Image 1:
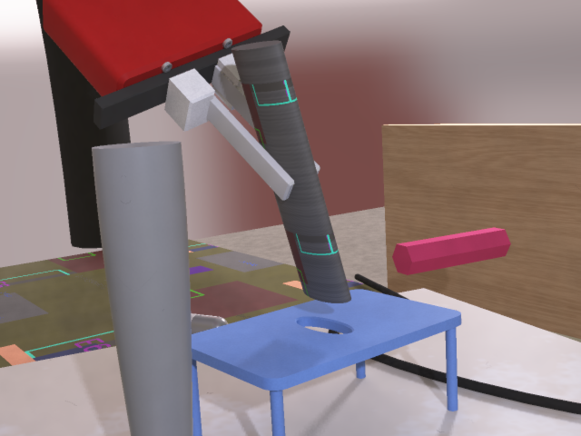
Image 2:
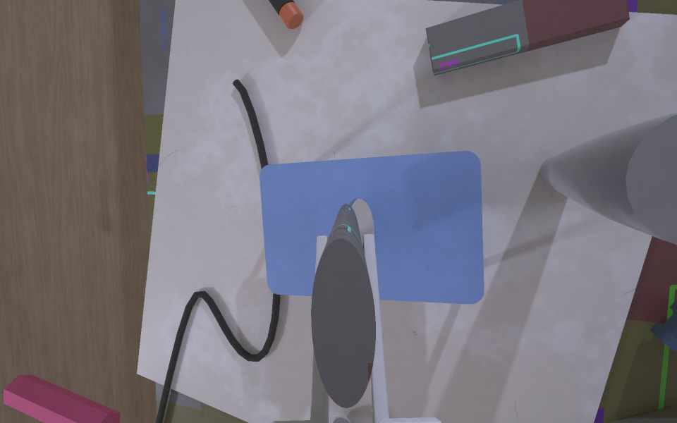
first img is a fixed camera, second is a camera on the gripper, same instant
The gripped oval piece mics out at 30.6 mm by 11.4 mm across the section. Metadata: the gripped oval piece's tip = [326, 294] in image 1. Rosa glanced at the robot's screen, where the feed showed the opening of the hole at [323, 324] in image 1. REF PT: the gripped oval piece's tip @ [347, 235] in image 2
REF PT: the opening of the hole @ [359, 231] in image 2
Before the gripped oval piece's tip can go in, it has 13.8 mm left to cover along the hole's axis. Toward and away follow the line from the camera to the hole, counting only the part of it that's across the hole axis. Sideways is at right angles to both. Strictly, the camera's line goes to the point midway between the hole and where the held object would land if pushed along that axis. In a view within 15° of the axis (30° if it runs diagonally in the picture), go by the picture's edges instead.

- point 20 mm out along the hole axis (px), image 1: [321, 282]
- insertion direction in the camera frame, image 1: [0.06, 0.99, 0.16]
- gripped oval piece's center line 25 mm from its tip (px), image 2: [346, 243]
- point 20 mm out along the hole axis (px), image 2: [348, 238]
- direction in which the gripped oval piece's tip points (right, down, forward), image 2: [0.02, -0.06, 1.00]
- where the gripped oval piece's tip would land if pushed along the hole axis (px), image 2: [355, 231]
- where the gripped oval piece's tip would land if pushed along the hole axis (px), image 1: [328, 323]
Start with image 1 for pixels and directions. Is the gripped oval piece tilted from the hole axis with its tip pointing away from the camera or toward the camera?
away
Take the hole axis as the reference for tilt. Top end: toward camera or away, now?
toward
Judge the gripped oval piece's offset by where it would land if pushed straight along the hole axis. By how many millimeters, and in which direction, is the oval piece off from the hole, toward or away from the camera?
1.3 mm away from the camera
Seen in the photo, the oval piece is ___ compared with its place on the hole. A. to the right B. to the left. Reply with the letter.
A
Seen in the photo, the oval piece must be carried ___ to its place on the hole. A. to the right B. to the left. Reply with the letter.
B
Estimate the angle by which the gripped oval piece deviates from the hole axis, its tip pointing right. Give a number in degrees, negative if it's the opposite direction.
12
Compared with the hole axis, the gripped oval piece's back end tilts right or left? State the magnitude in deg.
12° left
